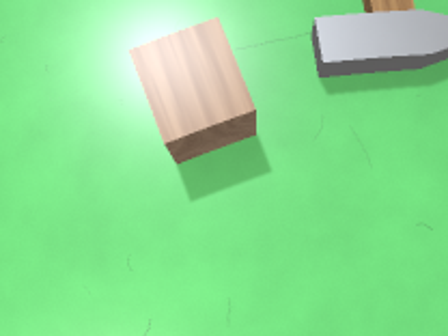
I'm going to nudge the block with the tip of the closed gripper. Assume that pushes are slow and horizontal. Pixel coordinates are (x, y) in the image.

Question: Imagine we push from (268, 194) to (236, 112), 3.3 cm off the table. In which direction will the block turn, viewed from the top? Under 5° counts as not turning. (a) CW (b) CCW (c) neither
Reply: b
